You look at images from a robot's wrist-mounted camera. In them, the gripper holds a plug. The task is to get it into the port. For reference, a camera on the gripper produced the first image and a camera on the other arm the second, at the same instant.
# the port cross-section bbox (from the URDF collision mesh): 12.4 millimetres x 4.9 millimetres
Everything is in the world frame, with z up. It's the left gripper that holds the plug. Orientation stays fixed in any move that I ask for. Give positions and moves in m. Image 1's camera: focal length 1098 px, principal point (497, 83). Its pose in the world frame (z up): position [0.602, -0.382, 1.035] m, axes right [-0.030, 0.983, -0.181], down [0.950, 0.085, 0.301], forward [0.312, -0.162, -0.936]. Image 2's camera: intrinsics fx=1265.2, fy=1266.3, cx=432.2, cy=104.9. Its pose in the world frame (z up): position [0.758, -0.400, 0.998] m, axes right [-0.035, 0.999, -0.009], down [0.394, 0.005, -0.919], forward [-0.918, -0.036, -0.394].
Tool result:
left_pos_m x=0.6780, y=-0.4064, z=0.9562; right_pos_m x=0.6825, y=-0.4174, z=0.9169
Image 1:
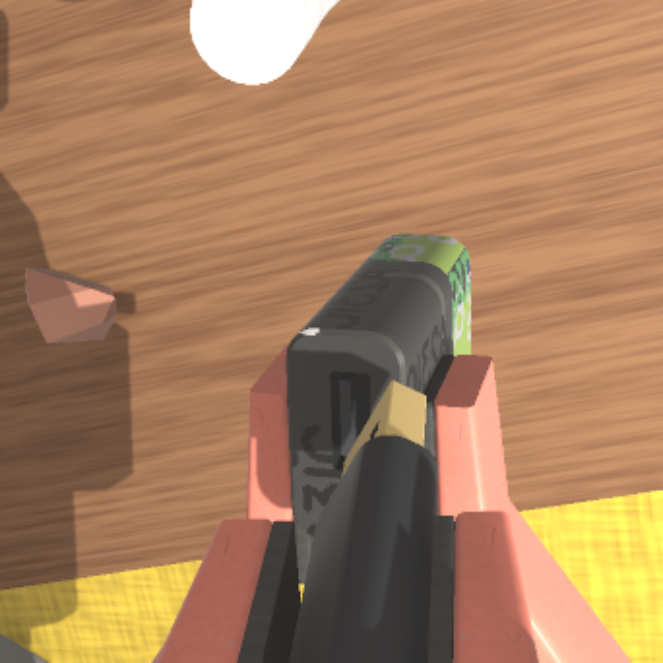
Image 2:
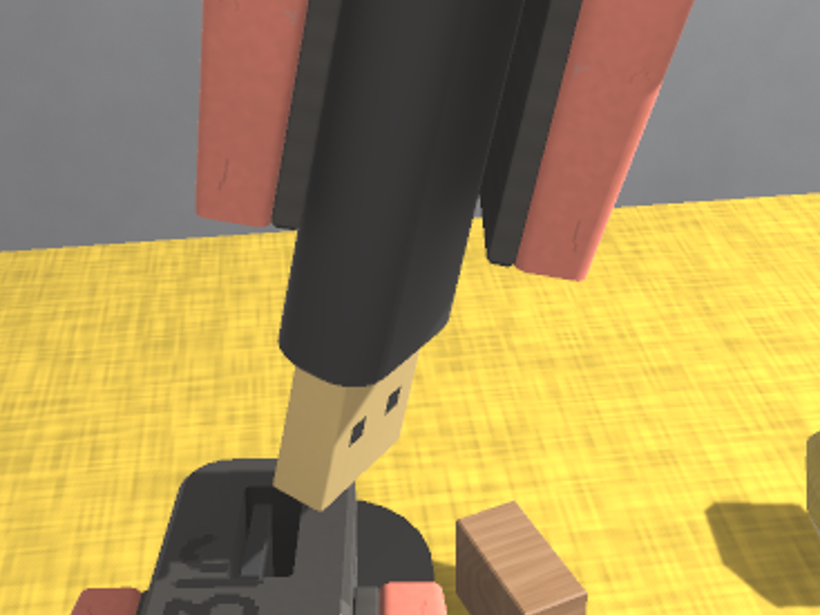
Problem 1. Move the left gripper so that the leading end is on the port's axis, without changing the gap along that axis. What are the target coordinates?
x=0.6802, y=-0.4118, z=0.9566
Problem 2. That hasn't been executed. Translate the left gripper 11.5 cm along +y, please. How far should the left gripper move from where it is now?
x=0.0000, y=0.1150, z=0.0000
